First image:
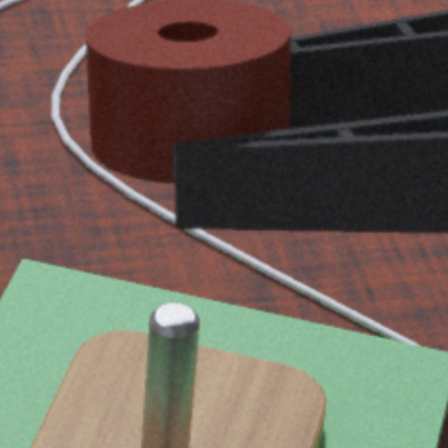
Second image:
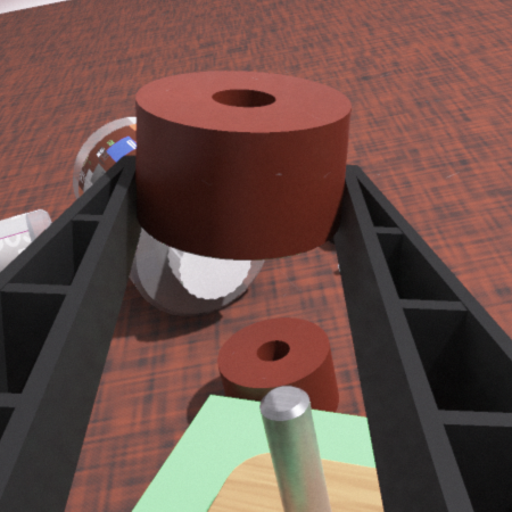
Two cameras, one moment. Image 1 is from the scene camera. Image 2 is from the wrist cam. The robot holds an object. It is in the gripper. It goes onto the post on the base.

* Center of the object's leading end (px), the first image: (190,144)
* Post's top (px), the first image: (175,316)
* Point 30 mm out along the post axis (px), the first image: (185,182)
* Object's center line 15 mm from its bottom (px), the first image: (188,59)
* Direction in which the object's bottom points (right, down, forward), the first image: [0.03, 0.88, 0.47]
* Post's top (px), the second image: (283,398)
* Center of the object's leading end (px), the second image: (238,214)
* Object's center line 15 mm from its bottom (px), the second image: (242,127)
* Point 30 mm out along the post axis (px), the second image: (252,257)
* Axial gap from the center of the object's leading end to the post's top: 38.5 mm
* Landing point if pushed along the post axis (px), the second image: (279,399)
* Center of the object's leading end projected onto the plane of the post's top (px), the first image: (176,318)
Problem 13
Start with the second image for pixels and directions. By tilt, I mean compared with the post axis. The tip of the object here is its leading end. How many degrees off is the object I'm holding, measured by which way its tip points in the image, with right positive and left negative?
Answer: -13.5°
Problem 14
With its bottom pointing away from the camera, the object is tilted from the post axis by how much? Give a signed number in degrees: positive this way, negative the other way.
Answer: -1.1
